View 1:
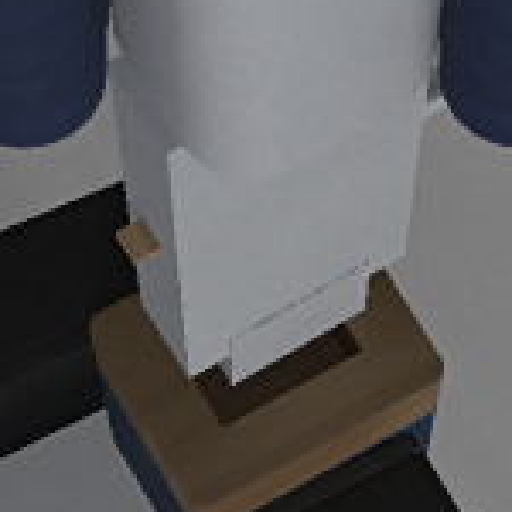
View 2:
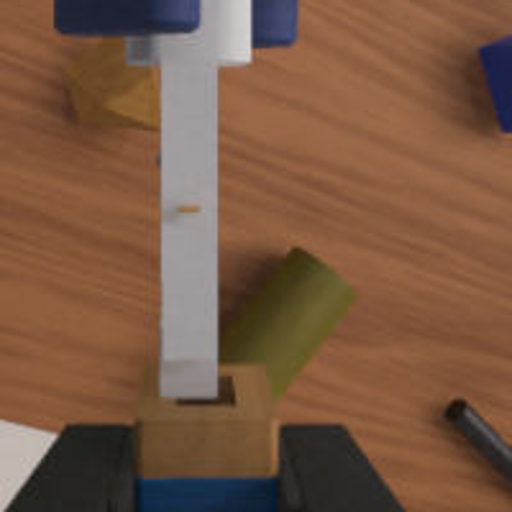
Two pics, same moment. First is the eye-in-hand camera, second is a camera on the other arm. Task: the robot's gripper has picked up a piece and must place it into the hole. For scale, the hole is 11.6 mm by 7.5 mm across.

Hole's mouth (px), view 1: (266, 346)
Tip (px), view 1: (273, 310)
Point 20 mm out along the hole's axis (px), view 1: (266, 233)
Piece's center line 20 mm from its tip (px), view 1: (273, 193)
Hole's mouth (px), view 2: (204, 389)
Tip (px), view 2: (188, 383)
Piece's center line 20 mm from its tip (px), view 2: (188, 230)
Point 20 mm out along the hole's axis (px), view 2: (205, 233)
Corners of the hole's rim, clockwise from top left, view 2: (176, 375), (232, 374), (236, 405), (174, 405)
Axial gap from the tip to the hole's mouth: 0 mm
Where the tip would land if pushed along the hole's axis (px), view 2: (188, 384)
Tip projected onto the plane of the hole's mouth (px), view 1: (273, 311)

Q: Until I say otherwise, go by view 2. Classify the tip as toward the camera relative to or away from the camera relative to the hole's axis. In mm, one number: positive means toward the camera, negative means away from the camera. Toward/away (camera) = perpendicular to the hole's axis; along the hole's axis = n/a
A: -2

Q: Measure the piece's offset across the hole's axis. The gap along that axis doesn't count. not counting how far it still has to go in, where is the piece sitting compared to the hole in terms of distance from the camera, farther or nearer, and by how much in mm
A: farther, 2 mm

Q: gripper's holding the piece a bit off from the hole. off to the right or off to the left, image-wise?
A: to the left

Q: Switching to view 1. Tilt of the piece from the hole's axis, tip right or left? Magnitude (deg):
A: 0°
